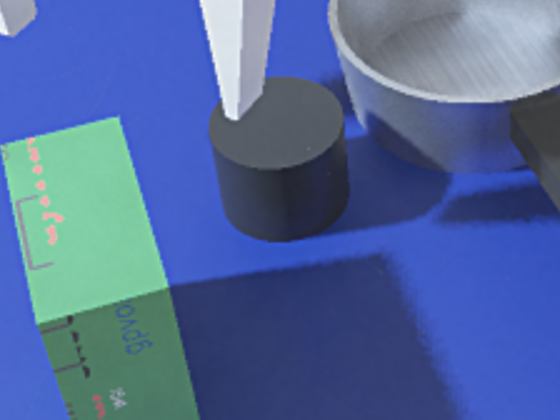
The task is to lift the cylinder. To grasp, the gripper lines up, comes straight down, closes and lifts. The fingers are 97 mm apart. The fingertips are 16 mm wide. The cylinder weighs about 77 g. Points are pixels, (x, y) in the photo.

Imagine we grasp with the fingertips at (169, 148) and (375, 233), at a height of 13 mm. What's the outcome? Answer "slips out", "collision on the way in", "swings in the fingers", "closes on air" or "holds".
holds
